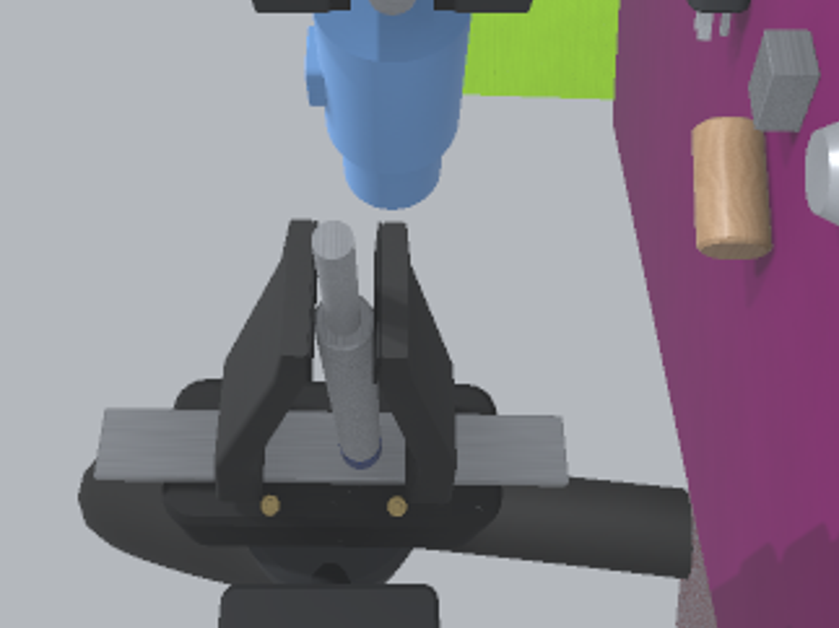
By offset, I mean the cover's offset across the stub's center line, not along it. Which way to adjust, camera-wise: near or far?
Near.

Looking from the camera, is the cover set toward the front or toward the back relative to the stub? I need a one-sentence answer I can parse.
It is set toward the back.

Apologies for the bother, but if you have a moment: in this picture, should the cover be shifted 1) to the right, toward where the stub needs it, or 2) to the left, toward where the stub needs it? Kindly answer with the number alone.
2

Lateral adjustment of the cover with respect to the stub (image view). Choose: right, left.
Left

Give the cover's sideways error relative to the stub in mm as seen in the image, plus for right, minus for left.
+9 mm
